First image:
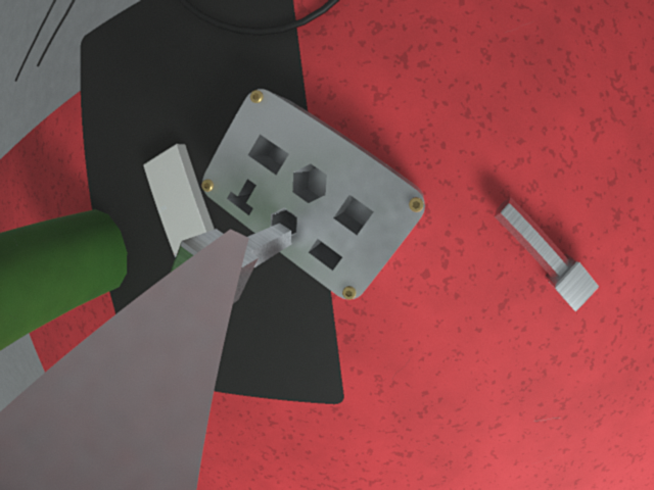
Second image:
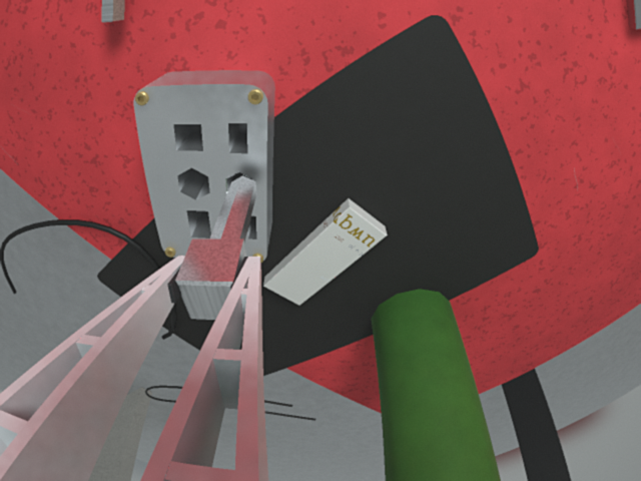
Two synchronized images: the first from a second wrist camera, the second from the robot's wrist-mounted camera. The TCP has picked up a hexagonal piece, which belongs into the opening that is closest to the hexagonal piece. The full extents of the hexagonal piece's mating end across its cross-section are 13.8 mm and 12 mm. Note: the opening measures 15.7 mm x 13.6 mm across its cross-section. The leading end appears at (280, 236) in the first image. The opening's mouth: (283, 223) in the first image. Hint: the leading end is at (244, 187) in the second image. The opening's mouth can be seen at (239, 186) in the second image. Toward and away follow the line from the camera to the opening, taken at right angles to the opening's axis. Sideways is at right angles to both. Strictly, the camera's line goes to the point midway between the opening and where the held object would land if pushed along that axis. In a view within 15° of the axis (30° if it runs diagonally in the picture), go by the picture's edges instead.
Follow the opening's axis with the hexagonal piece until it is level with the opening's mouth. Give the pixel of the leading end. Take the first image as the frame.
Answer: (285, 234)

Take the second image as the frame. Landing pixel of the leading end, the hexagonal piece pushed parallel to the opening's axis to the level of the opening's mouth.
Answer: (246, 180)

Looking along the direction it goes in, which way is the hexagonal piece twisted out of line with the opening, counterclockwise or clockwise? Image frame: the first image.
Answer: It's twisted 5° counterclockwise out of line.

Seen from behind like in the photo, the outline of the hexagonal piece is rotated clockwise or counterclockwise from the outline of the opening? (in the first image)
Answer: counterclockwise

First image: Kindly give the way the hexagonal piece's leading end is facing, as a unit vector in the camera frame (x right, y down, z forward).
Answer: [0.27, -0.22, 0.94]

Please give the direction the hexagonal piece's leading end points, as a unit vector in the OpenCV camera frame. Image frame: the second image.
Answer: [0.00, -0.64, 0.77]

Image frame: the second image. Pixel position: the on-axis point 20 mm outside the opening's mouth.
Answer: (232, 208)

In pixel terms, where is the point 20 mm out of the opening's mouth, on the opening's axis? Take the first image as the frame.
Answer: (267, 231)

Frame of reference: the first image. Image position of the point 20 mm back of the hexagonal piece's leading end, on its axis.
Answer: (263, 245)
